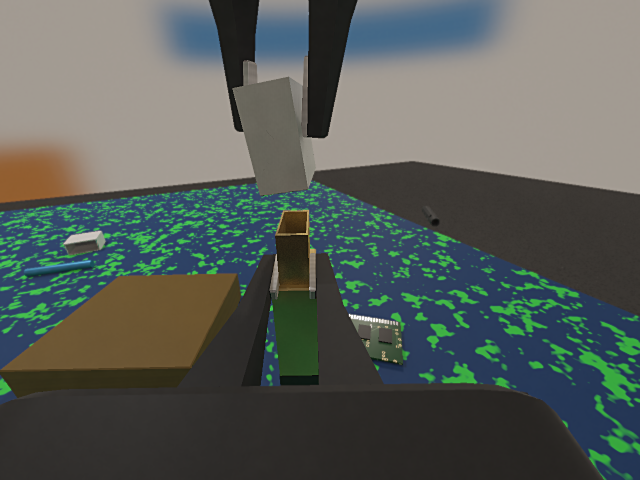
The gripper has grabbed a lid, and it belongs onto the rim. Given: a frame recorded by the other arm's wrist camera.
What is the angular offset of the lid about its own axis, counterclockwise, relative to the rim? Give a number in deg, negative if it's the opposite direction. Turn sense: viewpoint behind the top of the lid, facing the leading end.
-5
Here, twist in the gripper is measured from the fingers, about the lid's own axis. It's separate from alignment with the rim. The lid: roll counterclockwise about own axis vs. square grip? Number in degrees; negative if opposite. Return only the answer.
+26
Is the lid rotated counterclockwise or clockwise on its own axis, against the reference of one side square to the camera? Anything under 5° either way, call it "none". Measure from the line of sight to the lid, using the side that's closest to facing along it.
clockwise
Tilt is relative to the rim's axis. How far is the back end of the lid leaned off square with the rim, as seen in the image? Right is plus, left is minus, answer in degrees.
-8°
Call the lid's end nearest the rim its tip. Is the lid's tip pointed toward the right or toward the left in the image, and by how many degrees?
Toward the right, 8°
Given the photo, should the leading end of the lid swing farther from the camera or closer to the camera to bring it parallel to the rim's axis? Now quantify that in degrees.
closer, 1°
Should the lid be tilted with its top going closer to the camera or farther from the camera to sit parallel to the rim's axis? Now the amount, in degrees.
farther, 1°
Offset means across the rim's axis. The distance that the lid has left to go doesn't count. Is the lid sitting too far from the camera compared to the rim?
Yes
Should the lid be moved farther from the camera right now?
No
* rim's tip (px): (294, 221)
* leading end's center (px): (291, 180)
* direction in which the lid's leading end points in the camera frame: [0.16, 0.89, 0.43]
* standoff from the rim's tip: 14.5 mm
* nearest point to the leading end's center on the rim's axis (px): (291, 182)
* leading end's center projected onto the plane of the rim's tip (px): (294, 219)
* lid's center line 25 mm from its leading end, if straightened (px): (287, 101)
